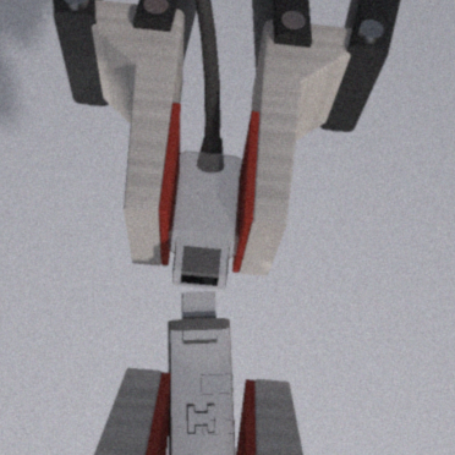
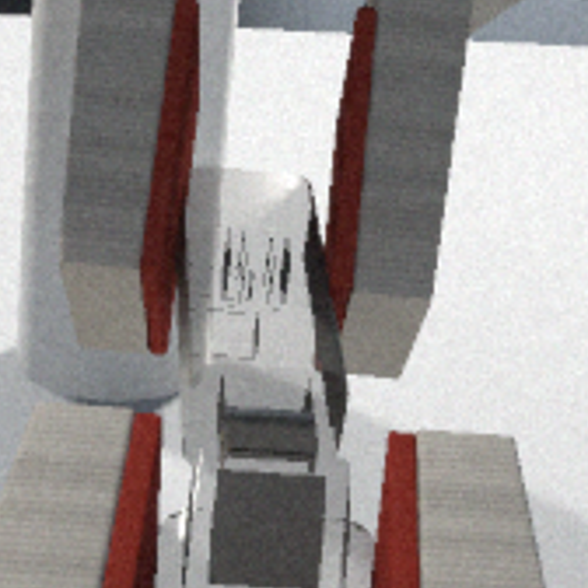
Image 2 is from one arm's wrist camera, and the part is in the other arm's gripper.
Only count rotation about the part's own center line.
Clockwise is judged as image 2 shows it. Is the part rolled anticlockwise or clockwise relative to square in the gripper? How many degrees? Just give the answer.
Clockwise, 2°
